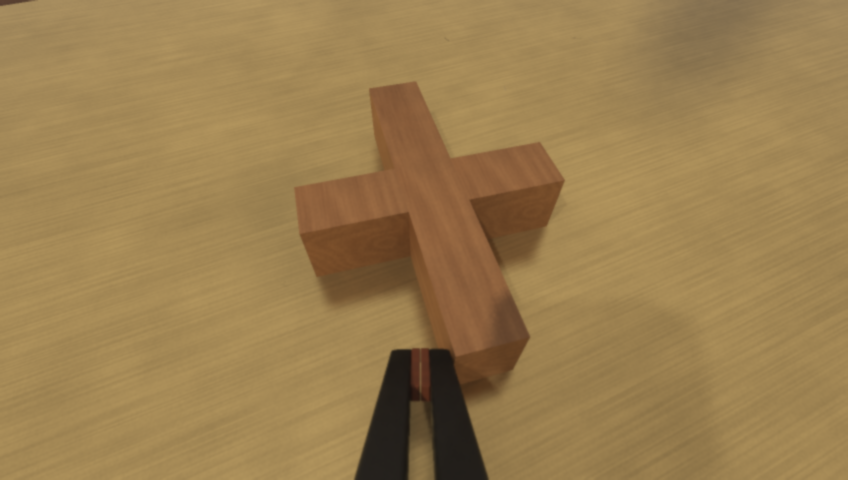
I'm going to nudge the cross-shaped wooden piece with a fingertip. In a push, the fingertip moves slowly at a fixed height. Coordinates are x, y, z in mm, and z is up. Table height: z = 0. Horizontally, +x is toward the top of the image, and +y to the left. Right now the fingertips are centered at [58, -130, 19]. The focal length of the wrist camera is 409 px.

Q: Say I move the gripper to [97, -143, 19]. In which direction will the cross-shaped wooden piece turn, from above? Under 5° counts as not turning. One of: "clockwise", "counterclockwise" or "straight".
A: counterclockwise

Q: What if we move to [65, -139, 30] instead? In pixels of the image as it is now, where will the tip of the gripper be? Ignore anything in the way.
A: [453, 316]

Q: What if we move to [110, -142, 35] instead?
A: [455, 187]
